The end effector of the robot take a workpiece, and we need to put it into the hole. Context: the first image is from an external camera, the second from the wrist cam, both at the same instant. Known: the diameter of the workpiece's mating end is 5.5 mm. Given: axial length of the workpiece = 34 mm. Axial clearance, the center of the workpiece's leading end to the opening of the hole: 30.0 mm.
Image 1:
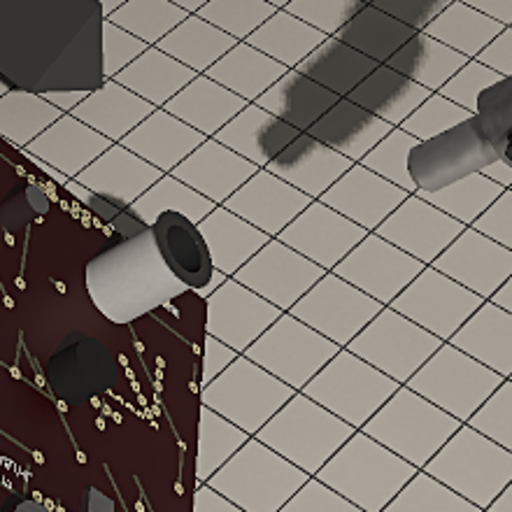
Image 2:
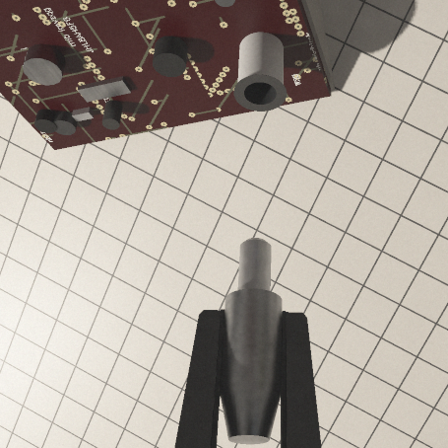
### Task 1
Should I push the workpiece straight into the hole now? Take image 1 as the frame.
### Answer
Not yet. Move the workpiece 5.3 mm toward the top of the picture and 1.8 mm nearer to the camera. Then push it straight in.
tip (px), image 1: [416, 173]
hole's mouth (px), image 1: [184, 249]
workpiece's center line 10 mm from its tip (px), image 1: [494, 133]
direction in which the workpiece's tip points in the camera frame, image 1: [-0.74, 0.36, 0.57]
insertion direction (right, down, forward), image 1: [-0.73, 0.38, 0.57]
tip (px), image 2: [255, 242]
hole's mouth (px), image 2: [260, 93]
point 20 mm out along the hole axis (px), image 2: [257, 178]
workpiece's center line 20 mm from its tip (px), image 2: [252, 352]
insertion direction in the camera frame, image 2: [0.00, -0.85, 0.52]
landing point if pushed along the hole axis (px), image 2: [259, 112]
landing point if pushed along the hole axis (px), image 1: [212, 284]
